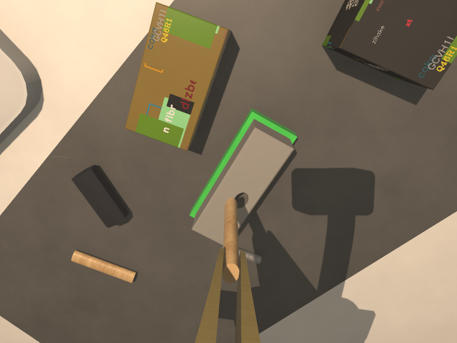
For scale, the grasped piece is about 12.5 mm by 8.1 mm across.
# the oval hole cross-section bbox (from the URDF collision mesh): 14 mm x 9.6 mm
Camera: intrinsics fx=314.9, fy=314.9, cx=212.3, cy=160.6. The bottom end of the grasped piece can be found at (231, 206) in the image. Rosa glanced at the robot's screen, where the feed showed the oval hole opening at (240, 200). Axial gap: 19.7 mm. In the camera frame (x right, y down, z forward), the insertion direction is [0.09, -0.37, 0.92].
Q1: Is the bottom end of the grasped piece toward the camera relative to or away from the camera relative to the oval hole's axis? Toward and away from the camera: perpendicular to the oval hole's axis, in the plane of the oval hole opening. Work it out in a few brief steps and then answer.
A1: Tip at (231, 206), oval hole at (240, 200)
Gap along the axis ≈ 19.7 mm
Pushed straight in, it lands at (232, 192)
Its miss has a component of 8.0 px toward the camera
Scale that way ≈ 1.24 px/mm
Offset = 8.0 / 1.24 = 6.5 mm
Answer: toward

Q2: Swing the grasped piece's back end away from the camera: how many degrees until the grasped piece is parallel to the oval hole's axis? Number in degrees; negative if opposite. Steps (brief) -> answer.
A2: If it were straight, the grasped piece would be seen about 30° from end-on
It's seen about 32° from end-on
Its back end leans 32 - 30 = 2° away from the camera, so its tip points toward the camera
Answer: -2

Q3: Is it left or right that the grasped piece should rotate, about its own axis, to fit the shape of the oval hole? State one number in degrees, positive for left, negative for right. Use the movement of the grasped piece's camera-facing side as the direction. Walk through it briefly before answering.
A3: Across its tip, its midline runs from (224, 205) to (237, 206)
Matched to the oval hole, that would run from (225, 203) to (236, 208)
So it's rolled about 23° left
Answer: -23

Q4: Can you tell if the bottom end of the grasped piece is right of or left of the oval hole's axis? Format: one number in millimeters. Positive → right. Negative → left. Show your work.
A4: Tip at (231, 206), oval hole at (240, 200)
Gap along the axis ≈ 19.7 mm
Pushed straight in, it lands at (232, 192)
Its miss has a component of 9.2 px left
Scale that way ≈ 1.41 px/mm
Offset = 9.2 / 1.41 = 6.5 mm
Answer: -6.5

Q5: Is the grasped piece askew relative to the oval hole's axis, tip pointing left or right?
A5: left

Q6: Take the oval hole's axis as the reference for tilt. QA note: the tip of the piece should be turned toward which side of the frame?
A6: Right
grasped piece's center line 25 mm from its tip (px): (230, 228)
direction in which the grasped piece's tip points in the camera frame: [0.05, -0.40, 0.92]
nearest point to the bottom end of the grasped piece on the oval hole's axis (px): (240, 215)
